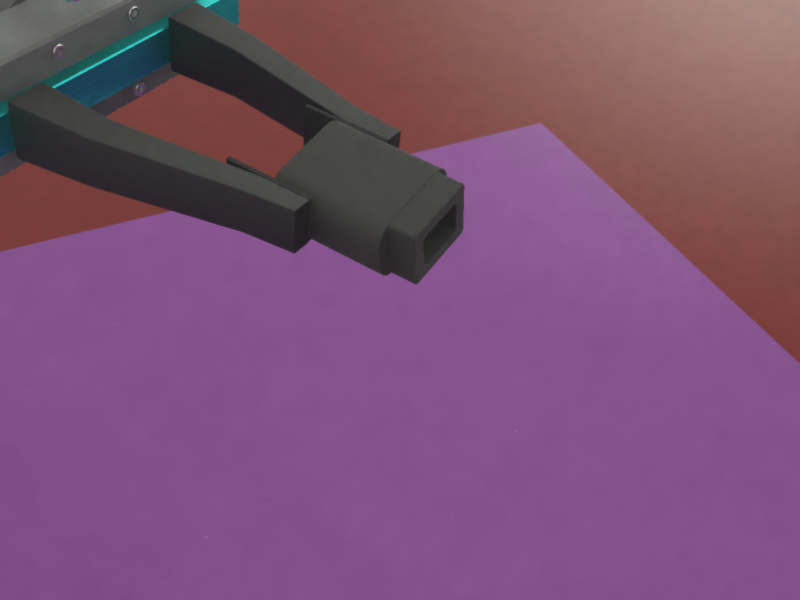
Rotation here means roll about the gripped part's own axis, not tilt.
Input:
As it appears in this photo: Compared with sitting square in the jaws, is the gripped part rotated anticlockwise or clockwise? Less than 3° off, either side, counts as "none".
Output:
Anticlockwise

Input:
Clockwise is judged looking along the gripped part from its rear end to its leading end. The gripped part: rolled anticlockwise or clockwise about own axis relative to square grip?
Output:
Clockwise

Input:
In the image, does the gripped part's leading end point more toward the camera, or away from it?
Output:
Toward

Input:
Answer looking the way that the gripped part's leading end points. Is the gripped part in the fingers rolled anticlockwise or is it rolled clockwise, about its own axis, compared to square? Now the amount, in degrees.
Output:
Clockwise, 11°
